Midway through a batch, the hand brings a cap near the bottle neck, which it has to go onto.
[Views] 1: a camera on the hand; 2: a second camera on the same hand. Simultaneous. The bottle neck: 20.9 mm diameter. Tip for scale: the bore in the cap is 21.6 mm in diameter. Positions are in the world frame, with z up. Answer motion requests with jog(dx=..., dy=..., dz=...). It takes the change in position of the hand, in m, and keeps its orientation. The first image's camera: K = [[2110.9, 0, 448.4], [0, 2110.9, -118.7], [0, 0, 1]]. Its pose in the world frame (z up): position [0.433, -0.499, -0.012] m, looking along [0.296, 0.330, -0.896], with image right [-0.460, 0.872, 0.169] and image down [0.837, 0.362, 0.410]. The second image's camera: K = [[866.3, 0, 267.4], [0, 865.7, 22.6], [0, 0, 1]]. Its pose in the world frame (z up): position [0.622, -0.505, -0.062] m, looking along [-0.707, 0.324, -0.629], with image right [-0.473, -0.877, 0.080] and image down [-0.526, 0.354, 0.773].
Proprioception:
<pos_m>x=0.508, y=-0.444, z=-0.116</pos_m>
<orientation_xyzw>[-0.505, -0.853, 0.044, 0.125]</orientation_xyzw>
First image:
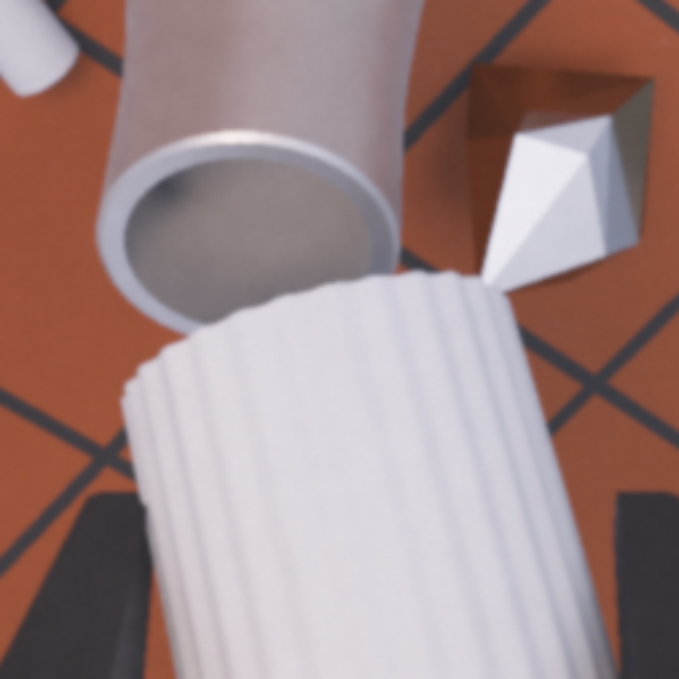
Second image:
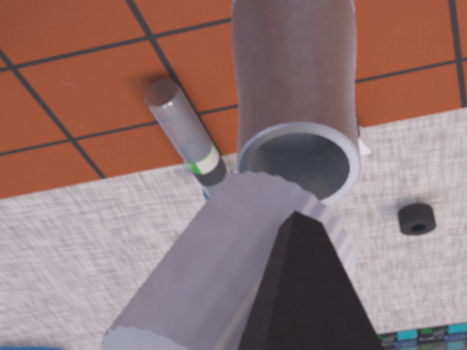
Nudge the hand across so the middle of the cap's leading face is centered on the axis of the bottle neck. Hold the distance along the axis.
jog(dx=0.002, dy=-0.005, dz=-0.001)

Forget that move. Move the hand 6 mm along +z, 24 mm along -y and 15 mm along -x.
jog(dx=-0.015, dy=-0.024, dz=0.006)
